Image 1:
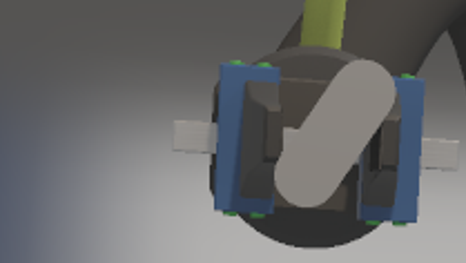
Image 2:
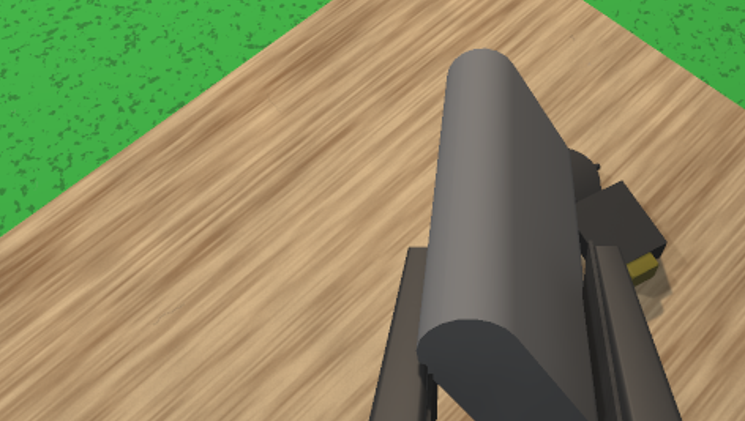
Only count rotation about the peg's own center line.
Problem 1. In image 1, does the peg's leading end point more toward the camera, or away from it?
toward
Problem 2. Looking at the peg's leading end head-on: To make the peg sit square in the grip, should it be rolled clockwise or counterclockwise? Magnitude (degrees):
counterclockwise, 31 degrees
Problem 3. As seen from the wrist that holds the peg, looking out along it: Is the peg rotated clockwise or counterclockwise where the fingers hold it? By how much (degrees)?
counterclockwise, 31 degrees
